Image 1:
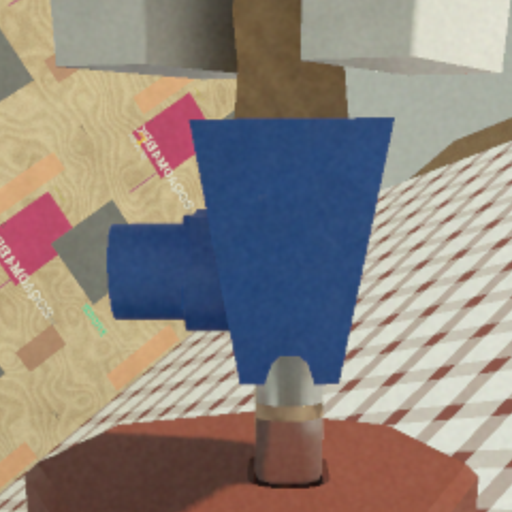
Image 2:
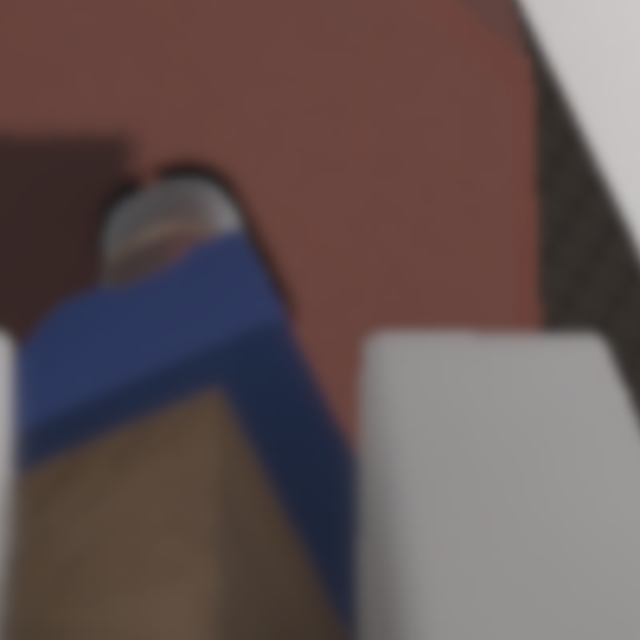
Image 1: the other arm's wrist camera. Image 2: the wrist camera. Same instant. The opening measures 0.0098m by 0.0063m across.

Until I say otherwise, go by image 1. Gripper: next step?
It's lined up and straight, so guide it straight in.
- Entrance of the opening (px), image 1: (288, 469)
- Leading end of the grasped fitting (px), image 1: (288, 468)
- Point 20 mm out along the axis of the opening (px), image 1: (290, 242)
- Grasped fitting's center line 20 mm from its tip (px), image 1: (288, 240)
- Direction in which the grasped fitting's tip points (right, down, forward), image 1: [0.01, 0.94, 0.35]
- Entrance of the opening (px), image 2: (193, 271)
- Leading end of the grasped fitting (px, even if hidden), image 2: (195, 274)
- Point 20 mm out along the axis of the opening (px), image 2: (192, 461)
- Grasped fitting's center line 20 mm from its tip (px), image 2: (190, 466)
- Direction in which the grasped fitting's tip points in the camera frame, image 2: [0.01, -0.27, 0.96]
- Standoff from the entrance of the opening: 0 mm
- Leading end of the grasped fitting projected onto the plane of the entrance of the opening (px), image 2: (195, 273)
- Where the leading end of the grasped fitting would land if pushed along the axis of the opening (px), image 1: (288, 470)
